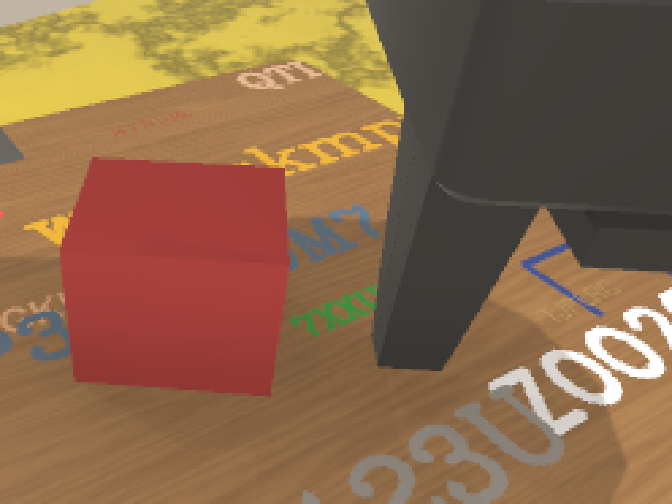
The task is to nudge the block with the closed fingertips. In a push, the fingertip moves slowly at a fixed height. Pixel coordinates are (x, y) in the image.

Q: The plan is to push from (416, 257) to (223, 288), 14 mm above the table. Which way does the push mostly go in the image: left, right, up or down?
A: left

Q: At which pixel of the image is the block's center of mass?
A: (179, 274)

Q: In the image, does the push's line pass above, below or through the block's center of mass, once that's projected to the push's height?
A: Through it

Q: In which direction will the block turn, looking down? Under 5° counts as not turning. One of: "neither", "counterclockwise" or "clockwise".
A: neither
